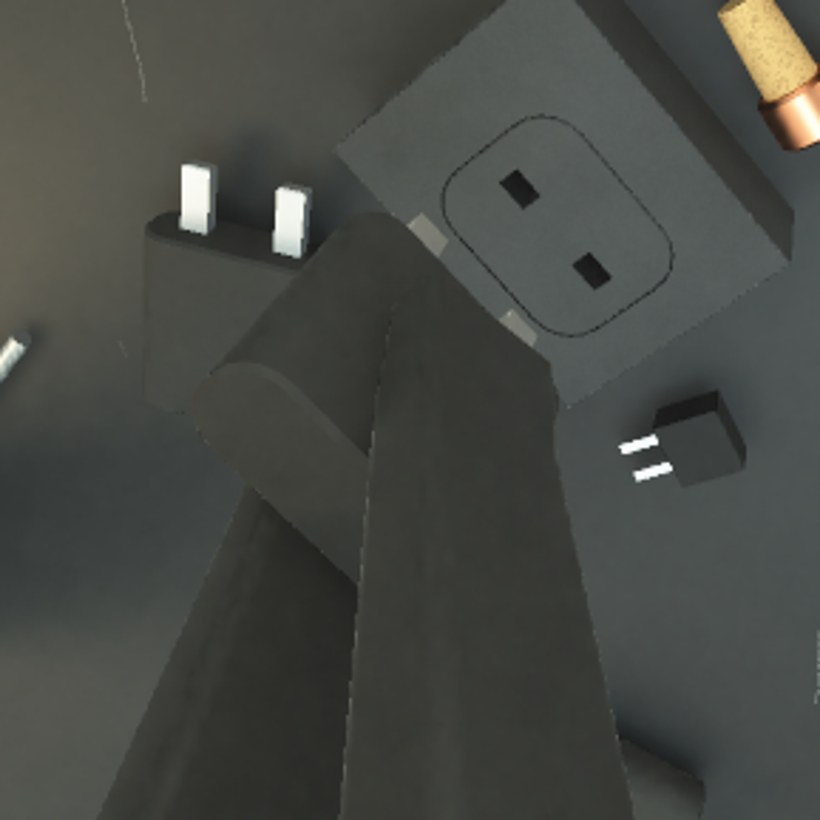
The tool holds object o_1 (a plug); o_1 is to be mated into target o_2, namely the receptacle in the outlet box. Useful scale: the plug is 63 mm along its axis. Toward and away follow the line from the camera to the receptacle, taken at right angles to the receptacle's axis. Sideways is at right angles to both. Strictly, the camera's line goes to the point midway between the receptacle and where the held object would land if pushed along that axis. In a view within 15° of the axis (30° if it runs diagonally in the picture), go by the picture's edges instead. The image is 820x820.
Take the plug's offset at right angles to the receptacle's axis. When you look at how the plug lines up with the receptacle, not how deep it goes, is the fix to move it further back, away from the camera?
Yes
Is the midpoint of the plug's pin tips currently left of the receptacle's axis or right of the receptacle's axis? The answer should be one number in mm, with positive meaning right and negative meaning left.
-9
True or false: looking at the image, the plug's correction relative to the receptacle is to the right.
True
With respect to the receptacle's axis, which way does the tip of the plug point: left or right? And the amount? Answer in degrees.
0 degrees
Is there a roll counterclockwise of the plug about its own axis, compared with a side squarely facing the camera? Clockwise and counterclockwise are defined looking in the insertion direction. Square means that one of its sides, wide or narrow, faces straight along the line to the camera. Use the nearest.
No
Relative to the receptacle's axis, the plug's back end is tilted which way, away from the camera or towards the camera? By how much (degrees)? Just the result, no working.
0 degrees
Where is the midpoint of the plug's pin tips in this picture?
[473, 280]
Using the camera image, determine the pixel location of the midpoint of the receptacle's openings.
[556, 230]
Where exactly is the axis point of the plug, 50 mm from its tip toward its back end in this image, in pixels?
[375, 449]
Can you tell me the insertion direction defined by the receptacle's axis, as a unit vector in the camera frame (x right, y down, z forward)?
[0.17, -0.44, 0.88]
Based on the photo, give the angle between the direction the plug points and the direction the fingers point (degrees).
15 degrees
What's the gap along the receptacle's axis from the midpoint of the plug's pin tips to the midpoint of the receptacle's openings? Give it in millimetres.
40 mm
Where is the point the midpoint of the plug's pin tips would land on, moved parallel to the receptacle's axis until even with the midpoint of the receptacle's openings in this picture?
[525, 190]
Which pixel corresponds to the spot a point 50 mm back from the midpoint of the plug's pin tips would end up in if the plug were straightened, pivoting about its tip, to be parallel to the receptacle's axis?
[375, 449]
